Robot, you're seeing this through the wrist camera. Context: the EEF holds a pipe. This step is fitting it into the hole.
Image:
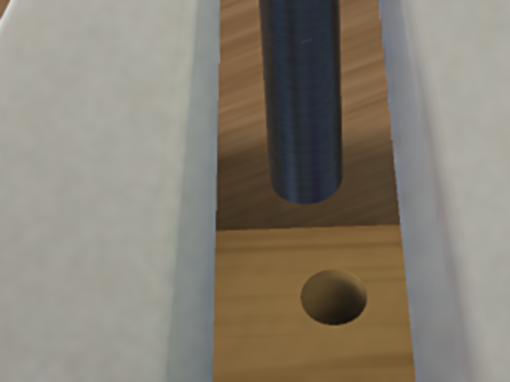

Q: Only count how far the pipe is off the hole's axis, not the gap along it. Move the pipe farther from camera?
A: Yes
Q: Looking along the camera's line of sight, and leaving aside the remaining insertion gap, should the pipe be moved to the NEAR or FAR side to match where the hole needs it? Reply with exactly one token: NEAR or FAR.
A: FAR
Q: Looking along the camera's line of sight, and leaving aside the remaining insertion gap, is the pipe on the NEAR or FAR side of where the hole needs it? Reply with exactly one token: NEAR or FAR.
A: NEAR
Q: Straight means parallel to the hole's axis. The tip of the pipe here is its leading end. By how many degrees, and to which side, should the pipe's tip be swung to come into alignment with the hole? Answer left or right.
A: 2 degrees, left
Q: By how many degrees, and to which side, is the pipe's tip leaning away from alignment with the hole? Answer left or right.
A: 2 degrees, right
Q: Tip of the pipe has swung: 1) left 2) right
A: 2
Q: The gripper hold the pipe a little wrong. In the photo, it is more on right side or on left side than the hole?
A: Left side
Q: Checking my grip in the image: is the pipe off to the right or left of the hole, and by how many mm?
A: Left, 4 mm
